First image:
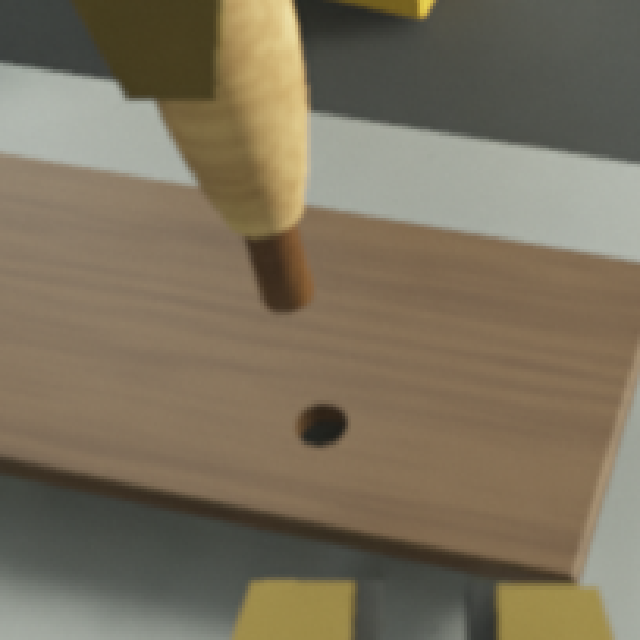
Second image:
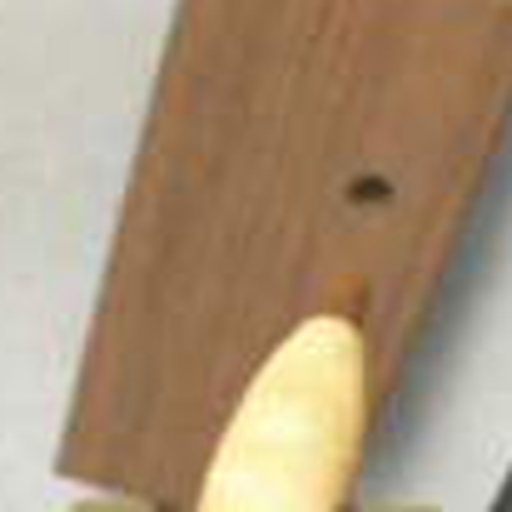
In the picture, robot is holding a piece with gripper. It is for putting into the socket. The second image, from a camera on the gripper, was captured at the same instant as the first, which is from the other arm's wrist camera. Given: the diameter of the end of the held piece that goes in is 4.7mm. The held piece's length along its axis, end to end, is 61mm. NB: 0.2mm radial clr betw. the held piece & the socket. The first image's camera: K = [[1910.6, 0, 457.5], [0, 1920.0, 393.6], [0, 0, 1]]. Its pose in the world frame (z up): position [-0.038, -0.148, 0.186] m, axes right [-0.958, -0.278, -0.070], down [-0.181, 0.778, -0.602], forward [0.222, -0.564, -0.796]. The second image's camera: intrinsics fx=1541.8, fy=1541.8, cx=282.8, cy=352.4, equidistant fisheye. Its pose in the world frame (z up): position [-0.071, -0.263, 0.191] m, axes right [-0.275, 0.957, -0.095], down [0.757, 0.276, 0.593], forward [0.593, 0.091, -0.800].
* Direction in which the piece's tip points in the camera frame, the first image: [0.15, 0.71, 0.69]
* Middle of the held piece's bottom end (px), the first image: (288, 296)

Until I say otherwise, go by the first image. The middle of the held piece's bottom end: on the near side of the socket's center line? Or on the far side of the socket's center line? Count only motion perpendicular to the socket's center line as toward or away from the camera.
Far side
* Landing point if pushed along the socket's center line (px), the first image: (314, 415)
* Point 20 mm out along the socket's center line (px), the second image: (361, 295)
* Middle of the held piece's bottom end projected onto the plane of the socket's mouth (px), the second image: (359, 199)

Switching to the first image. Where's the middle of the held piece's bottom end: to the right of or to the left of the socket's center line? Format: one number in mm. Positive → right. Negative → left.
-0.4

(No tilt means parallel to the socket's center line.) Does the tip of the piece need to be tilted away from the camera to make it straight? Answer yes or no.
yes
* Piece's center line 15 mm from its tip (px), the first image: (250, 159)
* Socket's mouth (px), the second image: (370, 194)
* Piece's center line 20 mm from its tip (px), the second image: (305, 417)
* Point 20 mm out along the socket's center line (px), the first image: (291, 286)
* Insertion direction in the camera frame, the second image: [0.09, -0.59, 0.80]
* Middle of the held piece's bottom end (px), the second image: (350, 286)
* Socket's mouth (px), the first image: (321, 425)
